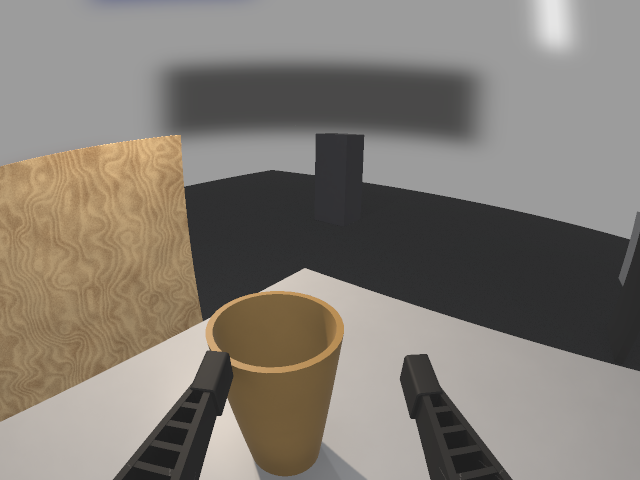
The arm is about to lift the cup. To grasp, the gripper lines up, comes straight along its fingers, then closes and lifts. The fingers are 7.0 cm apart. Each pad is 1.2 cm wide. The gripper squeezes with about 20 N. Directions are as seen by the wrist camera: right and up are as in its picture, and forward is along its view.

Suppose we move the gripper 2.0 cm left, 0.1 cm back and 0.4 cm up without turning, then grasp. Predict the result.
It slips out as the fingers close.
